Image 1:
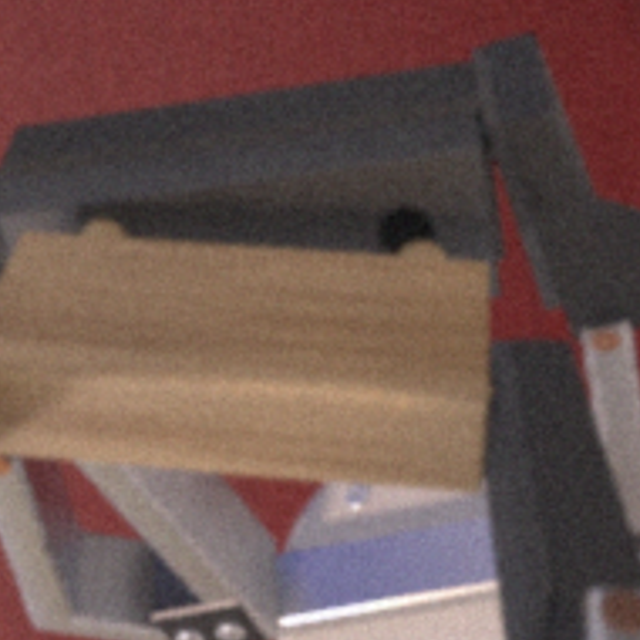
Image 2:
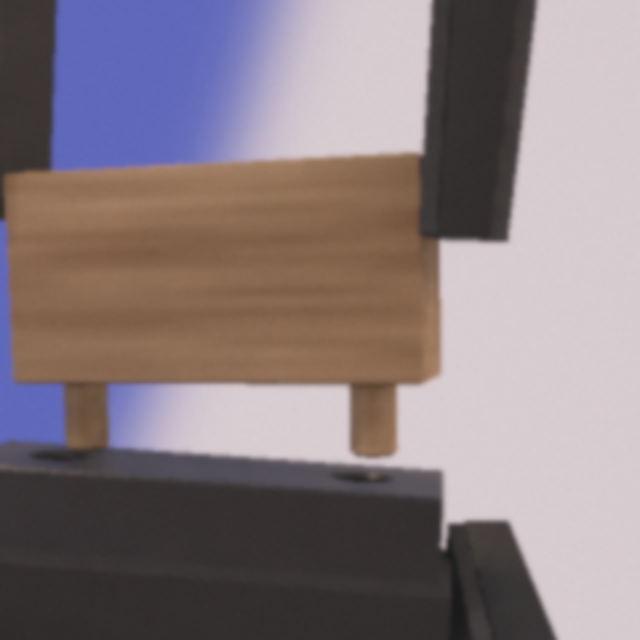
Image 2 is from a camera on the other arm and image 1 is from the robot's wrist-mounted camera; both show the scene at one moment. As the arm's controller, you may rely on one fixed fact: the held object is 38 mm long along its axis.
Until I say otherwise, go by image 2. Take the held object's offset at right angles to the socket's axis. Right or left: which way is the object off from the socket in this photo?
It's off to the right.
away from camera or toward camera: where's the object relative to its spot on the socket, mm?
away from camera, 1.3 mm
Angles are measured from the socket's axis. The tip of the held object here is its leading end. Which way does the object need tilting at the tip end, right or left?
Left
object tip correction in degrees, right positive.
-4
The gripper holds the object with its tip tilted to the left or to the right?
The tip is tilted to the right.
